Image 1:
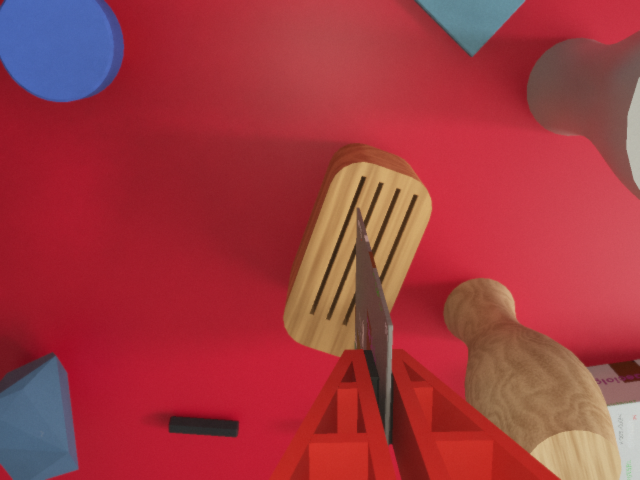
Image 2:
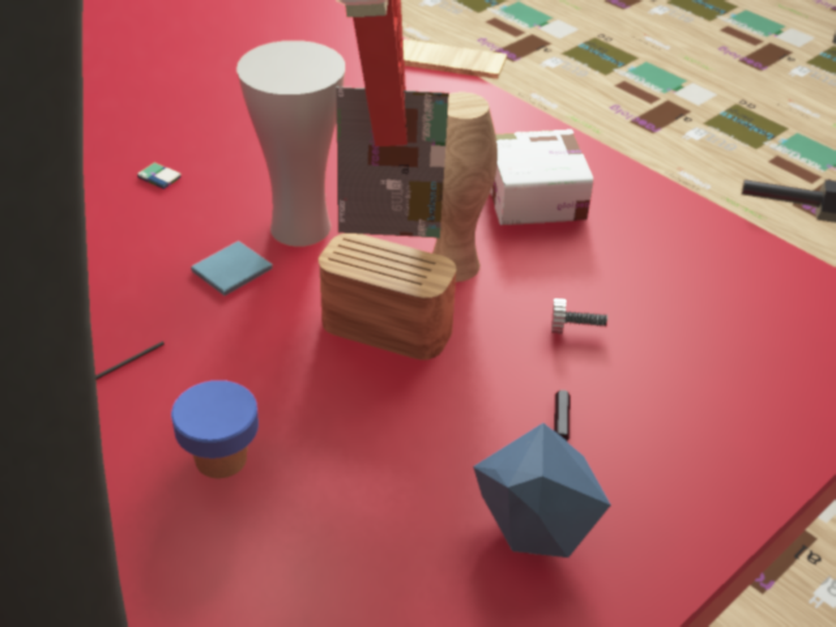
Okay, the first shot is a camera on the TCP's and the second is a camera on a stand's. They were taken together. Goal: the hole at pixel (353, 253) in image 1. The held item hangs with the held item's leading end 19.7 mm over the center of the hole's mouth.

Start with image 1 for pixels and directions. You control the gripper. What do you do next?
Turn the held item 20° clockwise, as seen from its back end. Move the held item 5 mm nearer to the camera. Then guide it straight in.
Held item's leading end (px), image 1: [356, 286]
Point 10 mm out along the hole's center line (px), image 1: [354, 262]
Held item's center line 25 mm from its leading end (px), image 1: [362, 319]
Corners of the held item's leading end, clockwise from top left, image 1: [356, 211], [359, 211], [357, 356], [354, 356]
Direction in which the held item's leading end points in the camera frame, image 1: [-0.01, -0.31, 0.95]
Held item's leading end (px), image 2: [388, 235]
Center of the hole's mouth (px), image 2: [379, 264]
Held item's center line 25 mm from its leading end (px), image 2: [389, 196]
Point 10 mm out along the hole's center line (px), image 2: [379, 249]
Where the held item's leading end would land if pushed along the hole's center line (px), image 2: [388, 264]
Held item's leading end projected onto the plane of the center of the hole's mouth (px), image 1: [354, 266]
